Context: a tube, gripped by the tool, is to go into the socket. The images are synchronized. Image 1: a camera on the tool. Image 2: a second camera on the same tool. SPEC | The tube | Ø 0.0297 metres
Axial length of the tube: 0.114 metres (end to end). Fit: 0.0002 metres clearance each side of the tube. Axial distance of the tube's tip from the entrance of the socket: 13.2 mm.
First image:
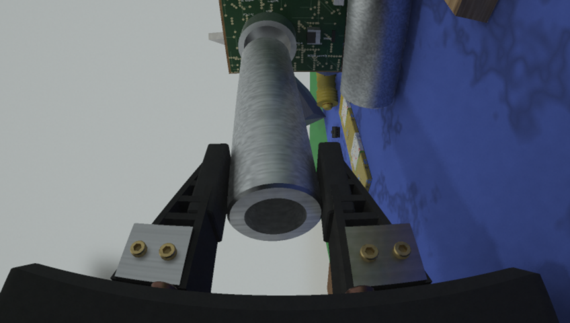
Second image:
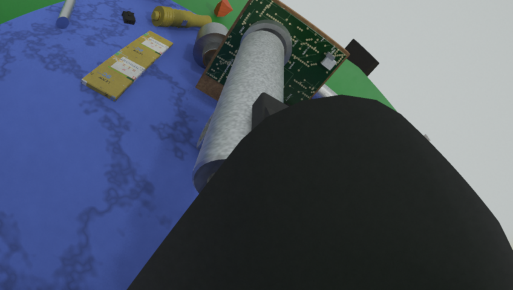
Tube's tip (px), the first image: (265, 59)
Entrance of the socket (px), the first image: (267, 47)
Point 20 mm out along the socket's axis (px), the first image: (265, 61)
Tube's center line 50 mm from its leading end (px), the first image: (268, 102)
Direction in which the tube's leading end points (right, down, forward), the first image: [-0.08, -0.69, 0.72]
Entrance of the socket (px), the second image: (265, 48)
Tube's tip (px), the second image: (261, 51)
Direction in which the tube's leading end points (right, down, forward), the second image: [0.09, -0.68, 0.73]
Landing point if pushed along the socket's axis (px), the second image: (263, 46)
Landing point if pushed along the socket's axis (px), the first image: (266, 49)
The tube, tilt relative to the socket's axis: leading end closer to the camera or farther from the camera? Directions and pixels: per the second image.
Closer
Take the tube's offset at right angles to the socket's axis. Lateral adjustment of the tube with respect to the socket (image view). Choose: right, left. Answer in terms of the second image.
Right
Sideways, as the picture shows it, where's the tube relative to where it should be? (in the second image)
Too far left
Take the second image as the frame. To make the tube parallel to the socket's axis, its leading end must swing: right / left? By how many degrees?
Right, 3°
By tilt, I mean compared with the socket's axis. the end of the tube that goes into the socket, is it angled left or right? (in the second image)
left
